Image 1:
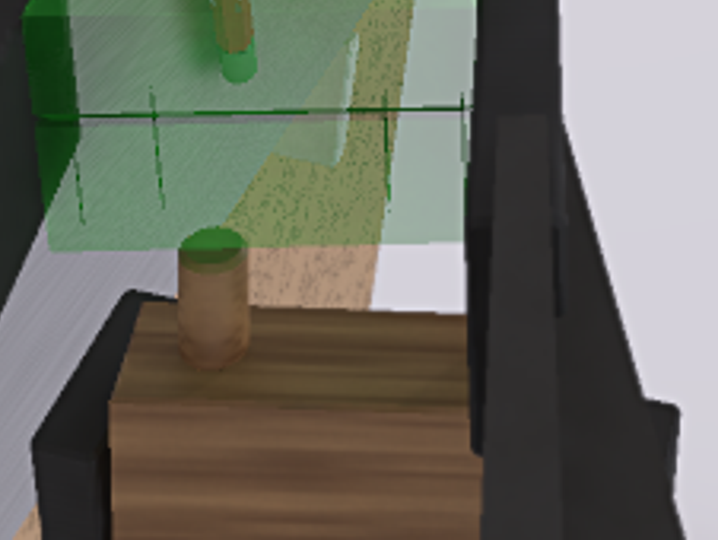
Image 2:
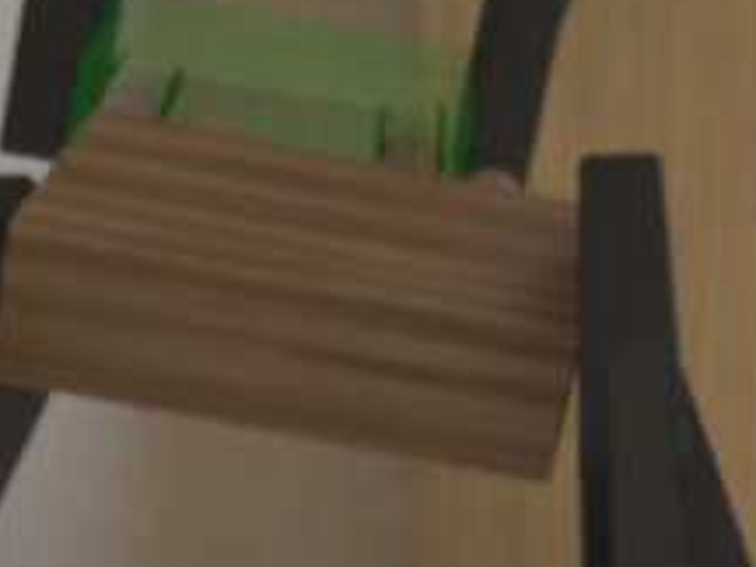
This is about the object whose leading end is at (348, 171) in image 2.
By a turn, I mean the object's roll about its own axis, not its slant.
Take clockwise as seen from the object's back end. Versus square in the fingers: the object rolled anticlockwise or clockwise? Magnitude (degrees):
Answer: Clockwise, 14°

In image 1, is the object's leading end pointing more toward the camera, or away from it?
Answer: Toward

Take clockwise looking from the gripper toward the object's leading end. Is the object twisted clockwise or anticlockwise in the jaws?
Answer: Clockwise

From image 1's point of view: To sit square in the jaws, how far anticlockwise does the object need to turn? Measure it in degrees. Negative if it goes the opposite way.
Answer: -14
